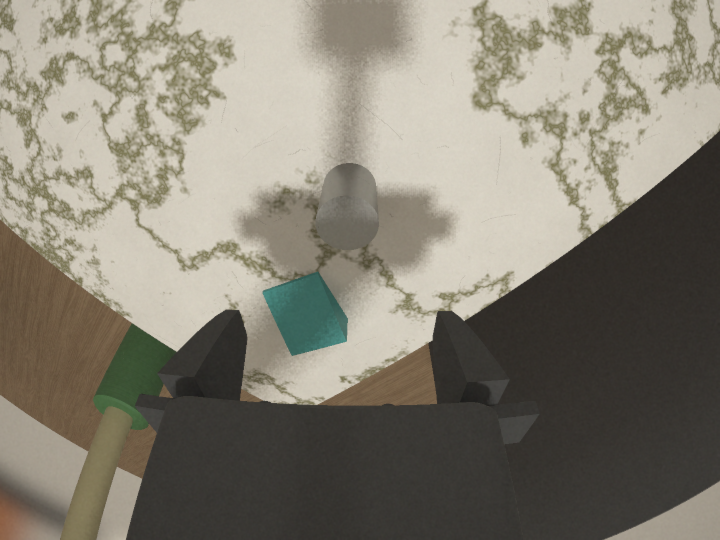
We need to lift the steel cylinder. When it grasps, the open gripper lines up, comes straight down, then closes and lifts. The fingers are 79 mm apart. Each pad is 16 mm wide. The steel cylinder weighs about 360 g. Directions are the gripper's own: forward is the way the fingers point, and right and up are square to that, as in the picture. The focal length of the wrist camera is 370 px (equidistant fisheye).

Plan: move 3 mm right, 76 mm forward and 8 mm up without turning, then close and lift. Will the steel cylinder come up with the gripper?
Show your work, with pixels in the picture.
Open fingertips: (278, 215) and (420, 215)
Their height above the table: 44 mm
Way in: clear.
The fingers overlap it by 3 mm from their tips.
Width at the pads: 34 mm
Once gripped, the pads press on it head-on.
Weight: about 360 g
Center of mass: (348, 204), 4 mm horizontally from the middle of where it's gripped
The pads can hold that.
Answer: Yes.

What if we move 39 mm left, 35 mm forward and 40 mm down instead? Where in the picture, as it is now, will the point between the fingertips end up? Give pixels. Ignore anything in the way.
(274, 328)

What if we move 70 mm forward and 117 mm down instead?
(349, 363)

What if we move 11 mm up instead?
(336, 304)

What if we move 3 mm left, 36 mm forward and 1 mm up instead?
(334, 267)

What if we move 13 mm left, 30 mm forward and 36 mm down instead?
(318, 330)

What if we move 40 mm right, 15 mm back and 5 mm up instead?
(443, 343)

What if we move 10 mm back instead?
(336, 343)

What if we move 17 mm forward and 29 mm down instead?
(342, 339)
